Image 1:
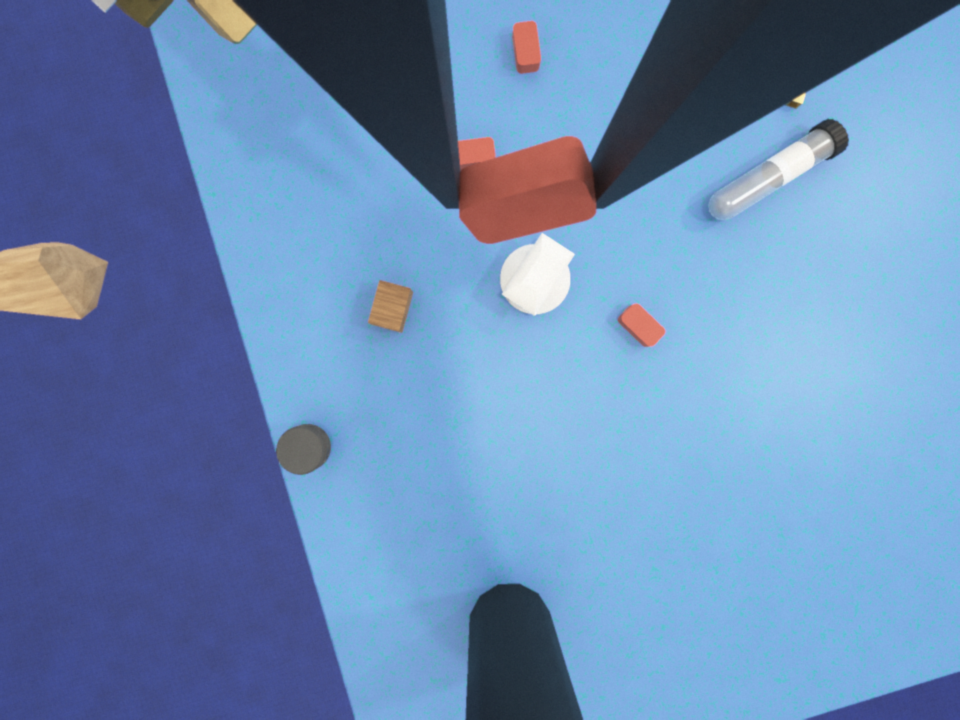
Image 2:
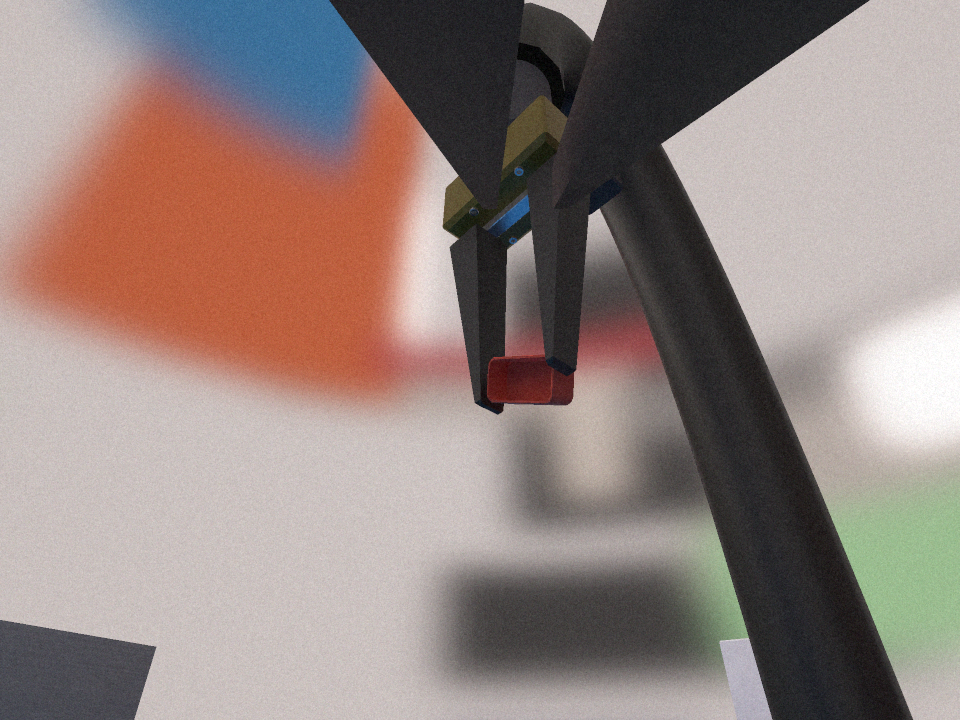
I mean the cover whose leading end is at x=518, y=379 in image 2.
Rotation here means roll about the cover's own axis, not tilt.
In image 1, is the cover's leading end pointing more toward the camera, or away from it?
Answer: away
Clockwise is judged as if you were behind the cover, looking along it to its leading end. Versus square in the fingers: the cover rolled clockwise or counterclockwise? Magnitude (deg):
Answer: counterclockwise, 24 degrees
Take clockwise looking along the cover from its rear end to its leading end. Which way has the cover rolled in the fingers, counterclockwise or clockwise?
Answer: counterclockwise
